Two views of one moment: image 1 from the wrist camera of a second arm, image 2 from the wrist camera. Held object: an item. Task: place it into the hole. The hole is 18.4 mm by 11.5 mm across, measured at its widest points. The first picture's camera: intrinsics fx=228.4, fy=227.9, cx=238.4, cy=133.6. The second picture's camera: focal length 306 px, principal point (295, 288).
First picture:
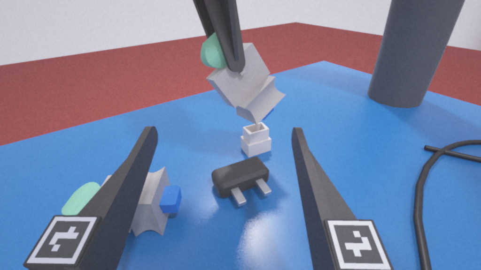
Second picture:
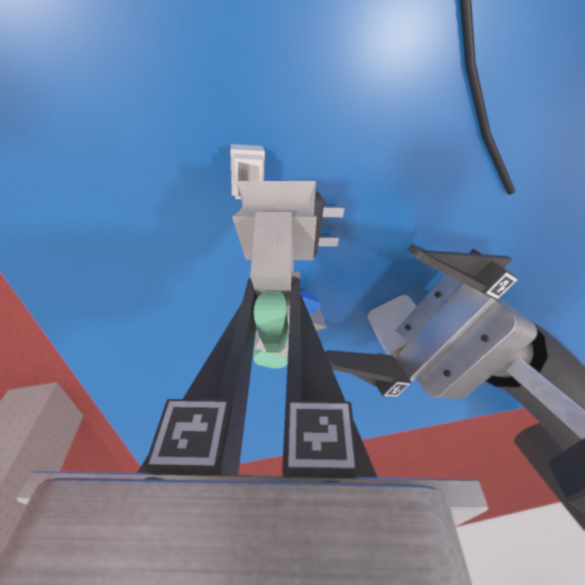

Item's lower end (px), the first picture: (265, 113)
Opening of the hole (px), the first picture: (255, 127)
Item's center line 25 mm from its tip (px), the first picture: (251, 93)
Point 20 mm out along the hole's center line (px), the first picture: (256, 109)
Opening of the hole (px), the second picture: (248, 180)
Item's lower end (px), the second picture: (279, 189)
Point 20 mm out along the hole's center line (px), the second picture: (250, 191)
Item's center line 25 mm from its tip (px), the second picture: (277, 231)
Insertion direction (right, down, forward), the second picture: [-0.17, -0.57, 0.80]
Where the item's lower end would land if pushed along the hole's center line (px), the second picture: (274, 177)
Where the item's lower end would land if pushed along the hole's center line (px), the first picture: (264, 134)
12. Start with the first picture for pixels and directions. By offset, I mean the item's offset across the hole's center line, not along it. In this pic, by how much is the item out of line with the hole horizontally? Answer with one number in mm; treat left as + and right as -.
-9 mm
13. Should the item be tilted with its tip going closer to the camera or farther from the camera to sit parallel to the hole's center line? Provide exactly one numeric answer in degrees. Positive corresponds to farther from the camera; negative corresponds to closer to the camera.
-10
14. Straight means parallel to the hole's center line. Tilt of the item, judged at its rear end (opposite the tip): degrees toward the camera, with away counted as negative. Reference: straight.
10°
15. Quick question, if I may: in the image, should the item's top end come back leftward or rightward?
It should come back 30° rightward.
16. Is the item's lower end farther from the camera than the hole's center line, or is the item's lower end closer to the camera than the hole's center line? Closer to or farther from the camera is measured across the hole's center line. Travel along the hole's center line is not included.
Closer
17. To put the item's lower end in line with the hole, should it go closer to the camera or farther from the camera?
Farther
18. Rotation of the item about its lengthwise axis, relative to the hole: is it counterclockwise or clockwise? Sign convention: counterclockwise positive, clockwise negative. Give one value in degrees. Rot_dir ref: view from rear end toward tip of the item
+8
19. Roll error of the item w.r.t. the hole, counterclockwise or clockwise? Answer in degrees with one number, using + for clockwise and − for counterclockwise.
-8
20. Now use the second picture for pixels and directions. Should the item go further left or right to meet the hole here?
left
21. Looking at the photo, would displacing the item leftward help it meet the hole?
Yes
